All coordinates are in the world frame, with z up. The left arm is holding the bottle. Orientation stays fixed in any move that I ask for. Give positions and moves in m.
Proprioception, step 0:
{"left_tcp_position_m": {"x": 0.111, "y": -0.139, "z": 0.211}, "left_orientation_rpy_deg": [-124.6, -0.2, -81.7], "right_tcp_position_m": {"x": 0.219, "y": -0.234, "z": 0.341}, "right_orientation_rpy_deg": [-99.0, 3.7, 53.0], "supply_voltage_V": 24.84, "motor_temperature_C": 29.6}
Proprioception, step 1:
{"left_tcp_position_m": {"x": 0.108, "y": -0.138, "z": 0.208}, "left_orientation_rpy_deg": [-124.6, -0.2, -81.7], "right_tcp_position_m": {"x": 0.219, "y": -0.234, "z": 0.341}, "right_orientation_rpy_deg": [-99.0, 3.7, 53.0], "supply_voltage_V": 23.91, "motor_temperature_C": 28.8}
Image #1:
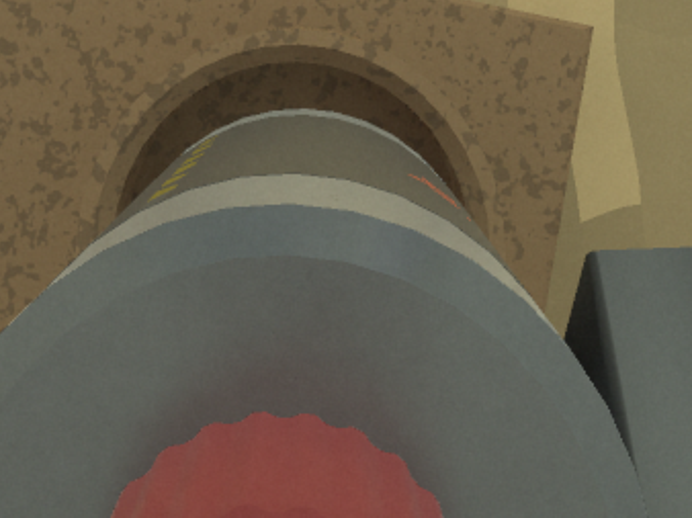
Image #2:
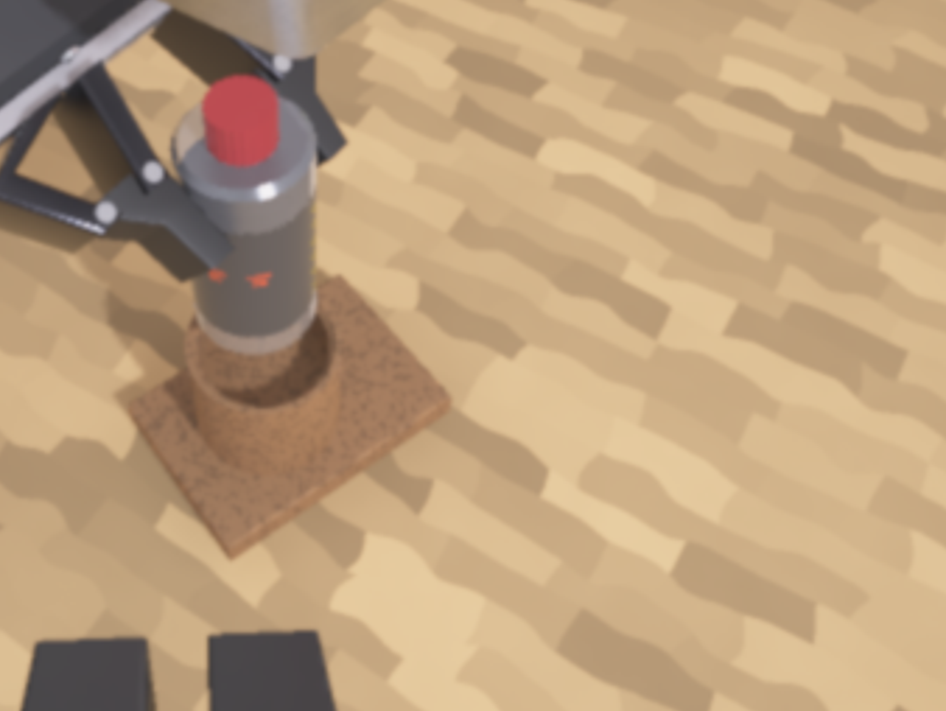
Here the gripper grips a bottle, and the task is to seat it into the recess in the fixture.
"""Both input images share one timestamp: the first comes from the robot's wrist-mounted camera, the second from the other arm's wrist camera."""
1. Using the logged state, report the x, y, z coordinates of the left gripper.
{"x": 0.108, "y": -0.138, "z": 0.208}
